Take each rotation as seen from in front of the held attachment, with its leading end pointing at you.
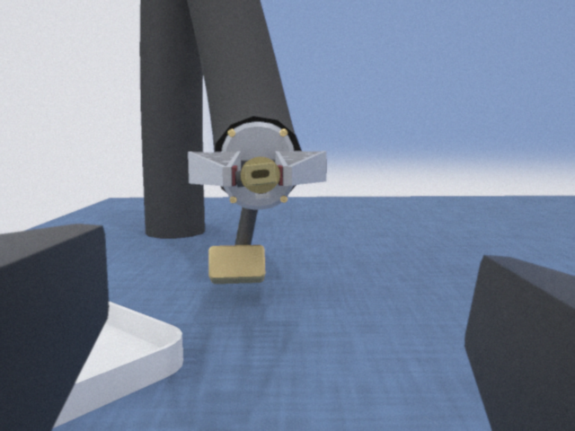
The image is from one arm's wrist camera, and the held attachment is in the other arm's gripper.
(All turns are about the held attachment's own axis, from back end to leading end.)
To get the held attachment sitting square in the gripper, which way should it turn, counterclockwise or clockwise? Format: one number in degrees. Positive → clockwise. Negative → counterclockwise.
+6
